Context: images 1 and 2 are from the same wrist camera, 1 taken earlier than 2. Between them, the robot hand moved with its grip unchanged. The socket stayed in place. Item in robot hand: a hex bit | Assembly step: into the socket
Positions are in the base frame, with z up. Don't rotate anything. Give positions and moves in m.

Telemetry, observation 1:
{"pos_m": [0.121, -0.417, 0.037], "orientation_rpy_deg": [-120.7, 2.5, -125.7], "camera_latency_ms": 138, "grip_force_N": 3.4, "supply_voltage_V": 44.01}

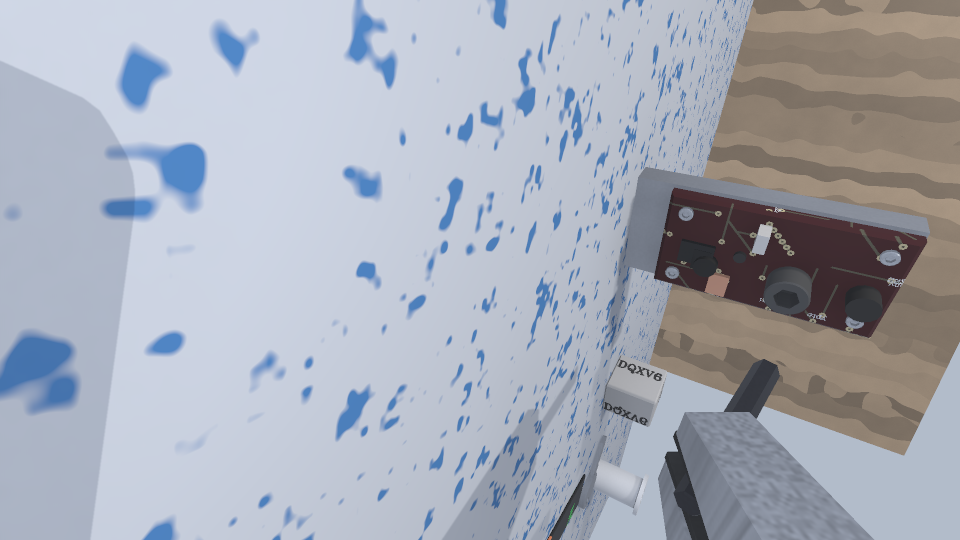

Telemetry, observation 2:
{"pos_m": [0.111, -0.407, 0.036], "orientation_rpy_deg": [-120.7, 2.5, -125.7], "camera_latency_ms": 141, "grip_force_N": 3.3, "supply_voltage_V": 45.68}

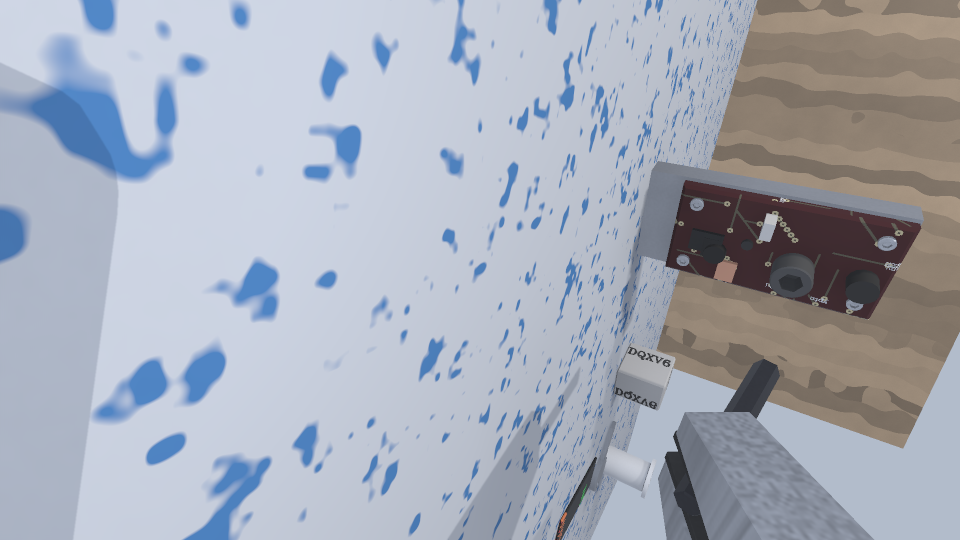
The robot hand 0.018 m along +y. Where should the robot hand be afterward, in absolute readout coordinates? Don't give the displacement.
[0.111, -0.389, 0.036]

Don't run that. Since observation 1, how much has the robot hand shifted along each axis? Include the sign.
[-0.010, 0.010, -0.001]
